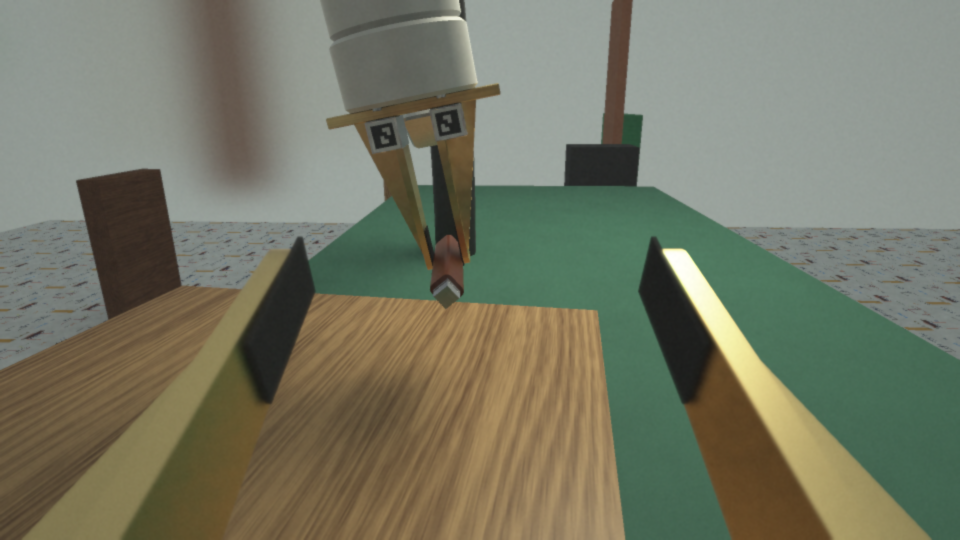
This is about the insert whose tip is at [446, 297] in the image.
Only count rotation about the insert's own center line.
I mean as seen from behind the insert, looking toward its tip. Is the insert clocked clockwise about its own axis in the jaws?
yes

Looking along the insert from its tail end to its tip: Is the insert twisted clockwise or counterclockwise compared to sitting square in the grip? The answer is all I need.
clockwise

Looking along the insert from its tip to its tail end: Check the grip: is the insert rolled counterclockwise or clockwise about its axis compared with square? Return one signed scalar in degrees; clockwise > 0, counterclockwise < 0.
-29.4
